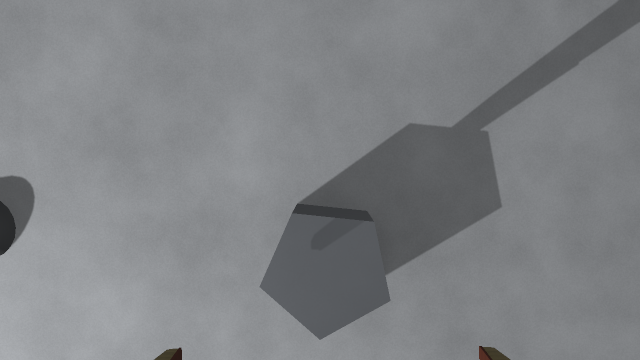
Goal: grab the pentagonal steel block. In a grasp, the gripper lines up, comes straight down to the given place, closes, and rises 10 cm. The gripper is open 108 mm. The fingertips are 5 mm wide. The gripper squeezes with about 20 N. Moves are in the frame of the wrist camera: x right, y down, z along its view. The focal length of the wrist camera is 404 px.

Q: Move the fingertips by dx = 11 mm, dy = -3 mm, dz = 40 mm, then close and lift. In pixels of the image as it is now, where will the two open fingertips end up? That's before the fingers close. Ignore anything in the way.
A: (234, 309) and (467, 307)

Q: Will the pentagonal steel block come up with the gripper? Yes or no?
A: No

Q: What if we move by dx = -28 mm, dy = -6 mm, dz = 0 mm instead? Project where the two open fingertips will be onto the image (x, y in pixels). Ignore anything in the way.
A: (105, 337) and (401, 335)
